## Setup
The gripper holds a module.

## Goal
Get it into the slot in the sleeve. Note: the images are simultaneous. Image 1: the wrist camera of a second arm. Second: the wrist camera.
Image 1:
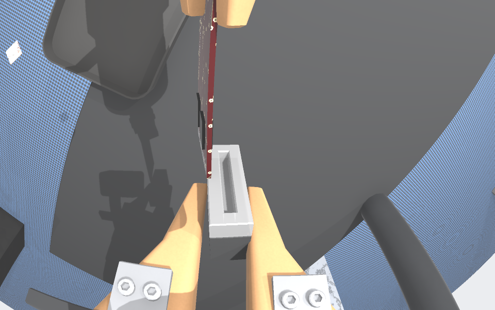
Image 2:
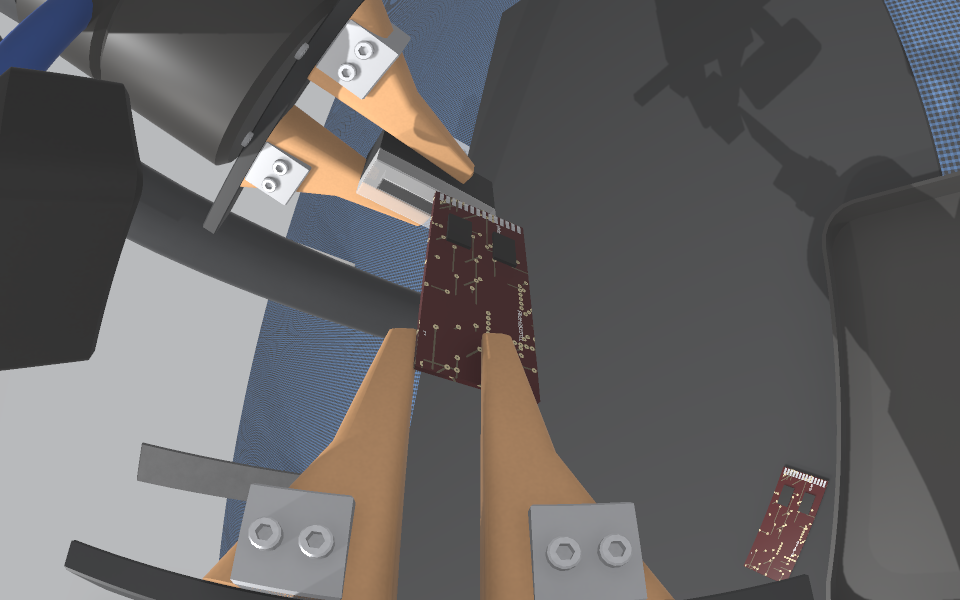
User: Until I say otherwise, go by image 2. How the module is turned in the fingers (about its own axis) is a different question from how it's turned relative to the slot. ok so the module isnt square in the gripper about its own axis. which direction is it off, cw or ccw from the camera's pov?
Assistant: cw

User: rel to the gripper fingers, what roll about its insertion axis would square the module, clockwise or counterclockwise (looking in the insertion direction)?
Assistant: counterclockwise

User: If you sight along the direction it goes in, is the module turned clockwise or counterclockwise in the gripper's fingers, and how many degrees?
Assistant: Clockwise, 23 degrees

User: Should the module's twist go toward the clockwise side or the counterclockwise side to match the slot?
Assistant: clockwise

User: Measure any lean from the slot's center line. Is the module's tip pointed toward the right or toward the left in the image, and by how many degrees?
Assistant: Toward the right, 2°

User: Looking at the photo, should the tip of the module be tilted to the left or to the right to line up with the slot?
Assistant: To the left.

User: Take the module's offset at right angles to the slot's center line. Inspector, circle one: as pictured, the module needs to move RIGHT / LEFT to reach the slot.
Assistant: Left
